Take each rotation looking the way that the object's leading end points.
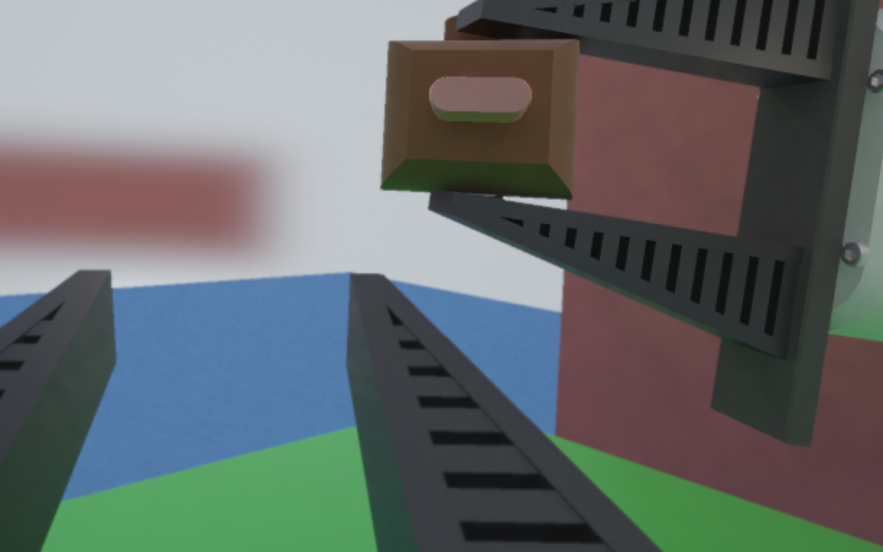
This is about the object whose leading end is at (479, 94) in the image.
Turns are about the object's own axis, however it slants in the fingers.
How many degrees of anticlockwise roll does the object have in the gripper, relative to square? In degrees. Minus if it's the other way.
-5.8
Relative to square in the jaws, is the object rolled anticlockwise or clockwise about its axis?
clockwise
